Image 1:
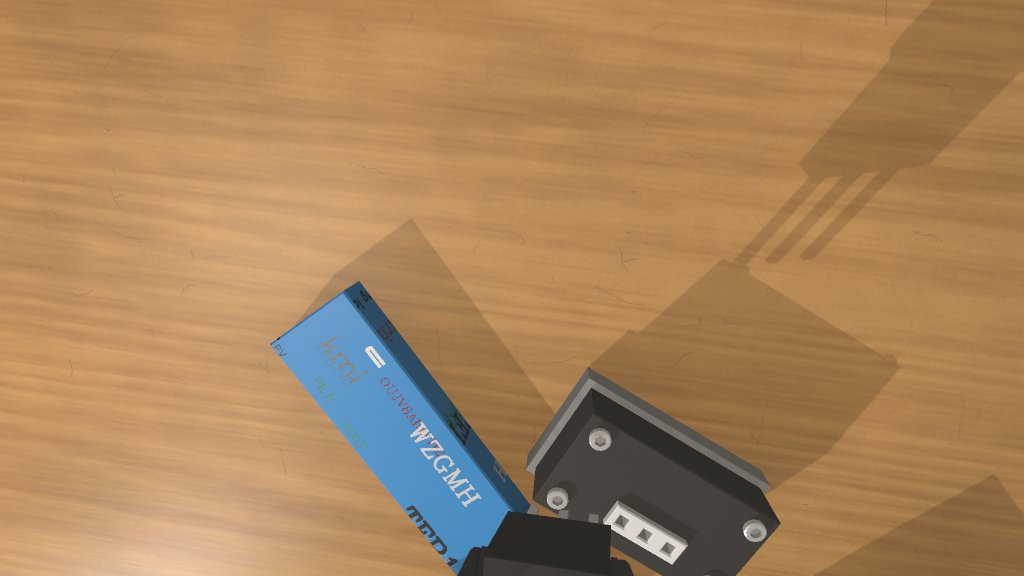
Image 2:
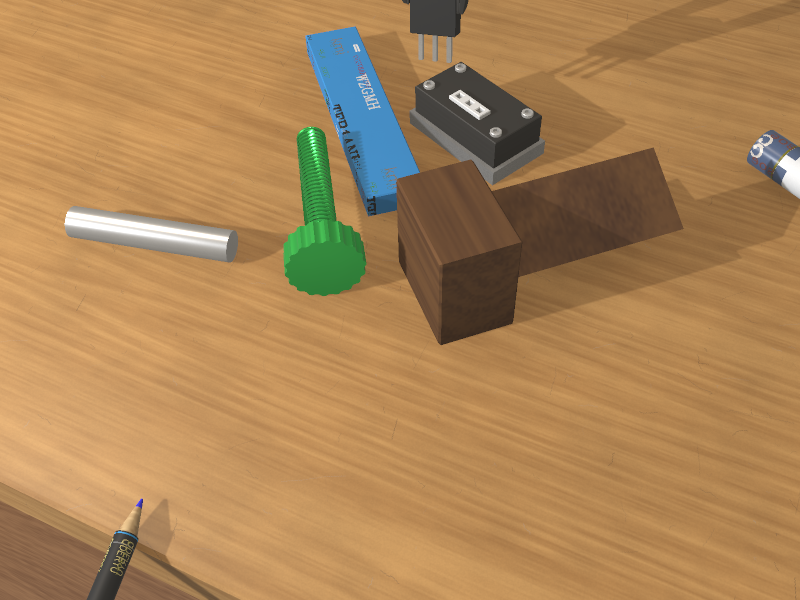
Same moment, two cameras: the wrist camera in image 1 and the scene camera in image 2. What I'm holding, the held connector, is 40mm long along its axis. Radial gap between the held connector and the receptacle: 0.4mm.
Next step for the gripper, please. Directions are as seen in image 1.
Tilt the held connector's tail end 3 degrees to the right and 18 degrees further from the camera, pivoting on its tip. Twist it 29 degrees clockwise, as seen from its tail end. Shift the held connector 22 mm to the right and 17 mm further from the camera. Then push it straight in.
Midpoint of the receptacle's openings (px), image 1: (645, 535)
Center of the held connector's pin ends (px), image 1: (563, 514)
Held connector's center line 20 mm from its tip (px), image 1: (555, 545)
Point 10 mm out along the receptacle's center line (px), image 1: (651, 561)
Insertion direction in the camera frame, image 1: [0.09, -0.22, 0.97]
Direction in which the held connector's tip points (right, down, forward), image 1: [0.18, 0.08, 0.98]
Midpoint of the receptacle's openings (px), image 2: (469, 102)
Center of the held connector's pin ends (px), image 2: (435, 60)
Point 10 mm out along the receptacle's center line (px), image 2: (470, 87)
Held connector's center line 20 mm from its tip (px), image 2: (435, 23)
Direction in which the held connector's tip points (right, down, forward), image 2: [0.02, 0.85, 0.53]
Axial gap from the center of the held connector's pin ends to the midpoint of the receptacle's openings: 12 mm
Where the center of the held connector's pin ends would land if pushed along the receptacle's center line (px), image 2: (435, 78)
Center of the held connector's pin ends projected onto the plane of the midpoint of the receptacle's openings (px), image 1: (564, 488)
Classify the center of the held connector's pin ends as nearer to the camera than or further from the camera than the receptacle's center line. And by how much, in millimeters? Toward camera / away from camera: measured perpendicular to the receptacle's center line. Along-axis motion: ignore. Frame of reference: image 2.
20 mm further
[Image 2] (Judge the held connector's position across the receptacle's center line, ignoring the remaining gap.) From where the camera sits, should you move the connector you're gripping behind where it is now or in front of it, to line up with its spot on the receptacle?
In front
